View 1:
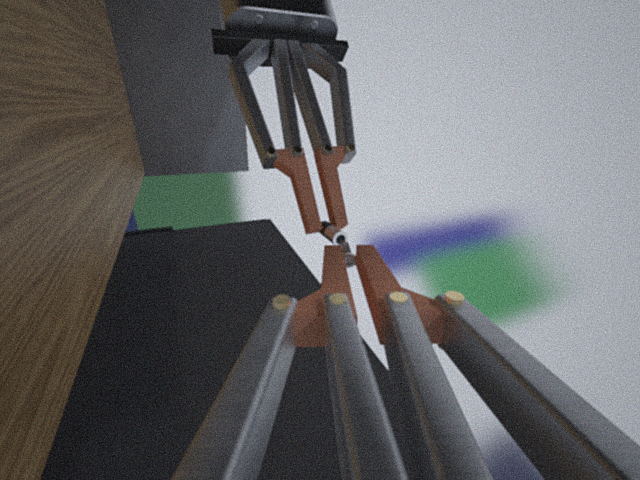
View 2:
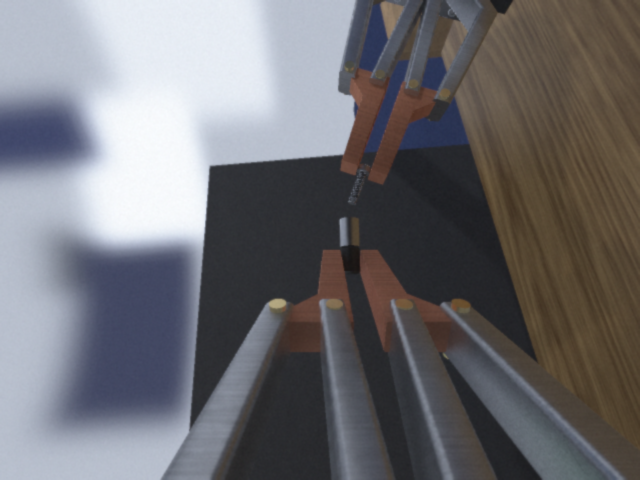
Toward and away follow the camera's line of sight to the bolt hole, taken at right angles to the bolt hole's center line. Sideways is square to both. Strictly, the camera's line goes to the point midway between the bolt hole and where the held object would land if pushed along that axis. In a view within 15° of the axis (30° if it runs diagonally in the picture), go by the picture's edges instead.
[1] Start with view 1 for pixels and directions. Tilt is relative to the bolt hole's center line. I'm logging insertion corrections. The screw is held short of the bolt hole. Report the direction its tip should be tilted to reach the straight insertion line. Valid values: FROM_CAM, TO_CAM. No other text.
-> TO_CAM
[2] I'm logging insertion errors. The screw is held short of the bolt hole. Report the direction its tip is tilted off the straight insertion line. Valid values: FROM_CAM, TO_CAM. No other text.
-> FROM_CAM
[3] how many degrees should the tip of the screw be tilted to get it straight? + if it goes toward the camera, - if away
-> +15°
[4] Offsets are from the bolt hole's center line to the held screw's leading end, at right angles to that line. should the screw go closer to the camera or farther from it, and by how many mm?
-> farther from the camera, 1.0 mm
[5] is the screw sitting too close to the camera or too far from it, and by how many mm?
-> too close to the camera, 1.0 mm
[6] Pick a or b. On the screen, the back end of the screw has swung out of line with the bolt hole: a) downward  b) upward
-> a
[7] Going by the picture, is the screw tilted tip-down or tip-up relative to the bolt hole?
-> tip-up
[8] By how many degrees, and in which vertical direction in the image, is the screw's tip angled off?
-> 14° up
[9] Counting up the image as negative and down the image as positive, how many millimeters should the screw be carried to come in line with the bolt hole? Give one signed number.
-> -0.8 mm
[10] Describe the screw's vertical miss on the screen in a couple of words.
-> Too far down
